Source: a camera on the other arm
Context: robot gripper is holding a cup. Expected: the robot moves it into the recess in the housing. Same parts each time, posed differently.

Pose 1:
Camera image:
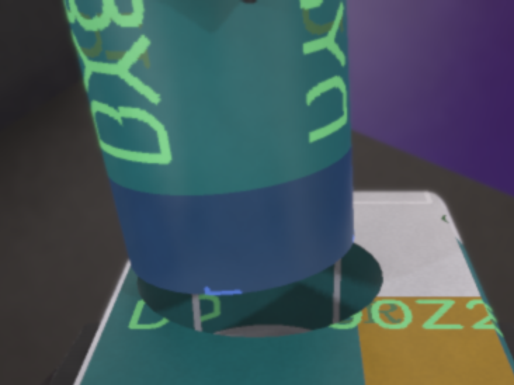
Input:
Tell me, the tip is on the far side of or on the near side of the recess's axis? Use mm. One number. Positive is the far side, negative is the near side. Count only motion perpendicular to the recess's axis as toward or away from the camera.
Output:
-0.7
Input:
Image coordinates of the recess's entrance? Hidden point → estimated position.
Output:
(260, 272)
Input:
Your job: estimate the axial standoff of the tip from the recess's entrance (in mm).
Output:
6.2

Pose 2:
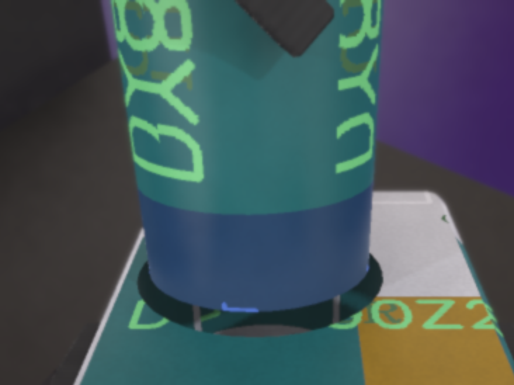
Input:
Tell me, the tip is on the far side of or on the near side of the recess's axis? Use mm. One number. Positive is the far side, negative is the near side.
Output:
+1.0
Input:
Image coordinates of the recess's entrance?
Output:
(260, 272)
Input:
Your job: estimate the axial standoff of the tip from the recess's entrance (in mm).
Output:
1.4

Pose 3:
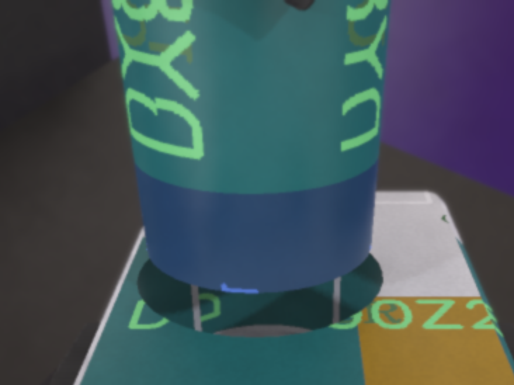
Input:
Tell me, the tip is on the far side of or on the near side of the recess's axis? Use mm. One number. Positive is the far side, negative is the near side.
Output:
0.0
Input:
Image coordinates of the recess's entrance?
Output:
(260, 272)
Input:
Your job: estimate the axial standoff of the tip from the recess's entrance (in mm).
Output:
6.1

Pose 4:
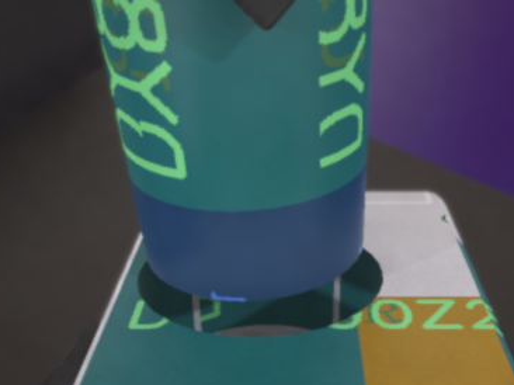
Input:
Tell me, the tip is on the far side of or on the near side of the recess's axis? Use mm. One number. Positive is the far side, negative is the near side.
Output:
+3.7
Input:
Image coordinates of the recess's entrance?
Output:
(260, 272)
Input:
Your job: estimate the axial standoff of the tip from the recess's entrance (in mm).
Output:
4.2

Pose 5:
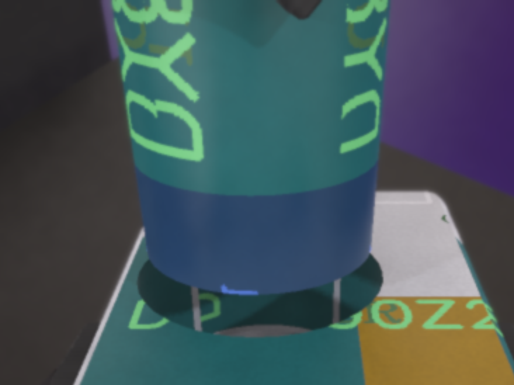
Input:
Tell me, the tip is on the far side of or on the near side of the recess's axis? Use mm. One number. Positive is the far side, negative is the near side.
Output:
0.0
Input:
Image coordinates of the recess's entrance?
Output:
(260, 272)
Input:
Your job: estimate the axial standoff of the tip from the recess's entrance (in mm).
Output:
5.8

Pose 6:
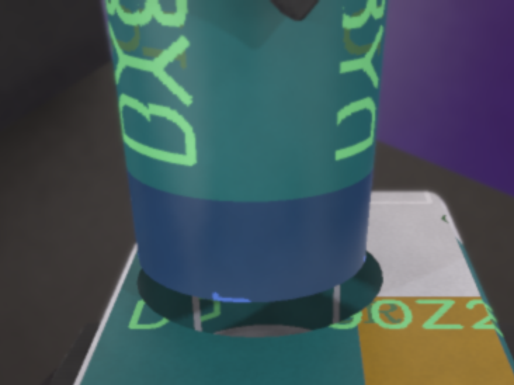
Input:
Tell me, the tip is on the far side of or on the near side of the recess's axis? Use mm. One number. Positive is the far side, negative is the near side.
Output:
-1.9
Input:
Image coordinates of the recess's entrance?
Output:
(260, 272)
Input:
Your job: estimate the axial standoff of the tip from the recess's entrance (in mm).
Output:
5.3

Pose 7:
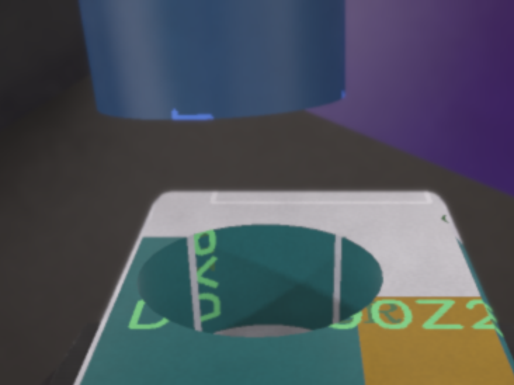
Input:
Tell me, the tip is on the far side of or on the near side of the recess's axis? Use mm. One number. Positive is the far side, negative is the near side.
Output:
+1.2
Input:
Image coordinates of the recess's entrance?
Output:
(260, 272)
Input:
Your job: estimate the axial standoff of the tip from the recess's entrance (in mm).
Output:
28.7

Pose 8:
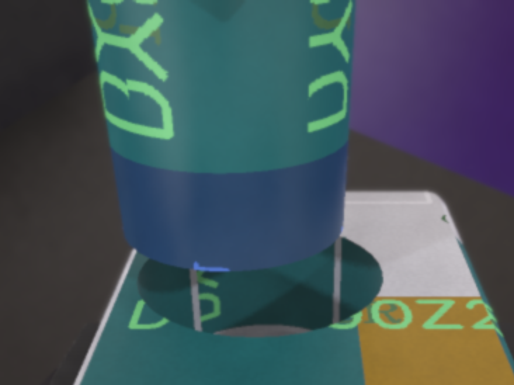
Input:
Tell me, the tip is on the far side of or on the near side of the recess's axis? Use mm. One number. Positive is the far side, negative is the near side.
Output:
+4.6
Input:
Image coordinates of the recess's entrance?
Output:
(260, 272)
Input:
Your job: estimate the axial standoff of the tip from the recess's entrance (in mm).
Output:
7.4
